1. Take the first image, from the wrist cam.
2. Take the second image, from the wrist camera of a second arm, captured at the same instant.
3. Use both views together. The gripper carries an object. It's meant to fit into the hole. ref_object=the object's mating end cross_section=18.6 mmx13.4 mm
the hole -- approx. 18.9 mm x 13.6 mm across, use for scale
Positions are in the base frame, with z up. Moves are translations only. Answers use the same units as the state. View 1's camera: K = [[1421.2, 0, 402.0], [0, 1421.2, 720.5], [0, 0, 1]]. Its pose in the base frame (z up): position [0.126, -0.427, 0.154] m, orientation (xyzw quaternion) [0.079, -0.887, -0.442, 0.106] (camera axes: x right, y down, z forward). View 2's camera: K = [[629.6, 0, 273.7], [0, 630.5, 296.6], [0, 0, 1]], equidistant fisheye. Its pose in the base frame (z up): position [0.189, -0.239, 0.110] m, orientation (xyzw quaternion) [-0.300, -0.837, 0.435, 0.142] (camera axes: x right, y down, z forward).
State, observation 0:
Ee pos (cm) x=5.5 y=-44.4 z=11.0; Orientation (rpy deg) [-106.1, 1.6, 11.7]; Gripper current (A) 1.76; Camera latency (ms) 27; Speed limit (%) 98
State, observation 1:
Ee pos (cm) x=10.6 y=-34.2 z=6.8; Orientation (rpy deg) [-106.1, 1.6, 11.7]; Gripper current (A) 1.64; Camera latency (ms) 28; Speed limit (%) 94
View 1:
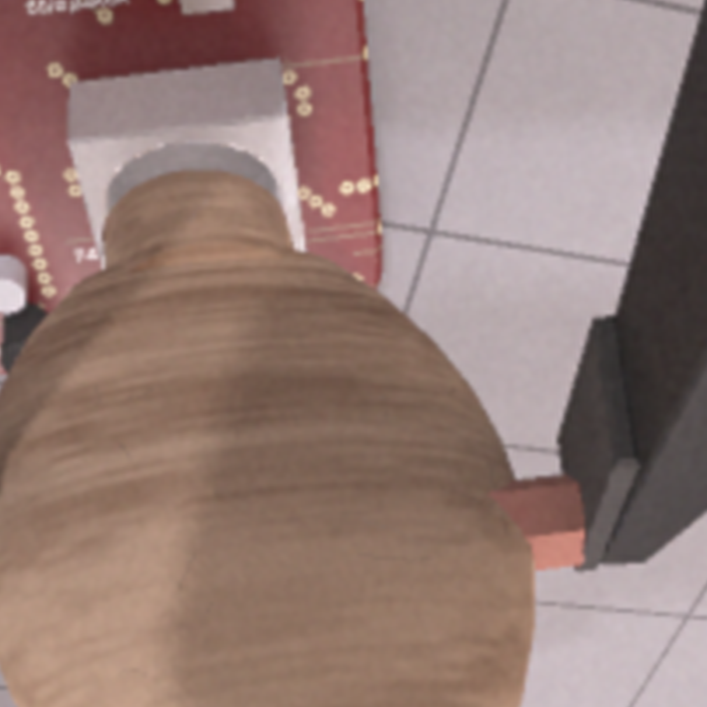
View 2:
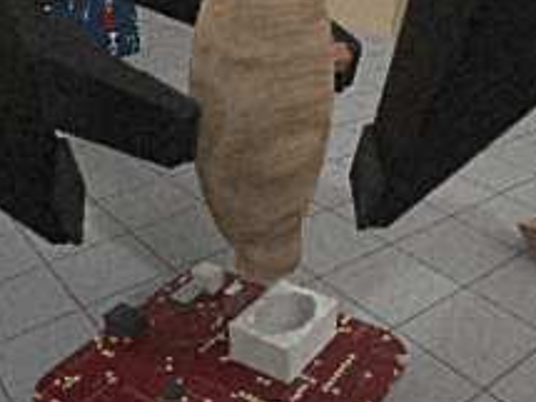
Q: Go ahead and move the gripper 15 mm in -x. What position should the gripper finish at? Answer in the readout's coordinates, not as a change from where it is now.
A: x=9.1 y=-34.2 z=6.8

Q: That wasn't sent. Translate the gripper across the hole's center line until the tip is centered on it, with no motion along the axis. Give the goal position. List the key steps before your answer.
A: Now at x=10.6 y=-34.2 z=6.8
Move by x=-0.1 y=0.5 z=0.0
x: 10.6 - 0.1 = 10.5
y: -34.2 + 0.5 = -33.7
z: 6.8 + 0.0 = 6.8
Answer: x=10.5 y=-33.7 z=6.8
